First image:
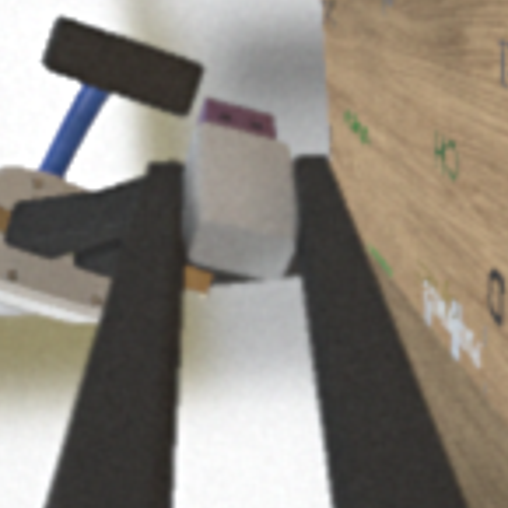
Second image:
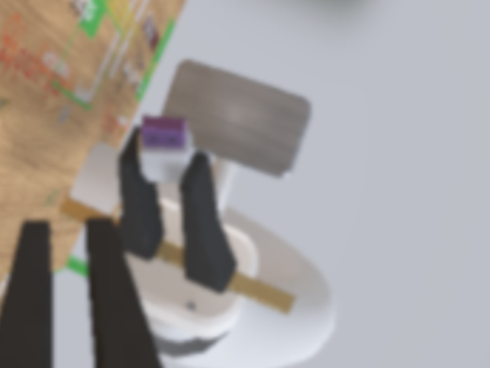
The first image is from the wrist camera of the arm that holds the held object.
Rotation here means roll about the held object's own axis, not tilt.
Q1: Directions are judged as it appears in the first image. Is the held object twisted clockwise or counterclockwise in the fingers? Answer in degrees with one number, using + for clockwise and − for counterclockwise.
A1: +19.5

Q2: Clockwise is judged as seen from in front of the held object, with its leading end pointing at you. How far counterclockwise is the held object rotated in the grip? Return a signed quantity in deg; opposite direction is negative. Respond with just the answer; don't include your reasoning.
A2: +19.5
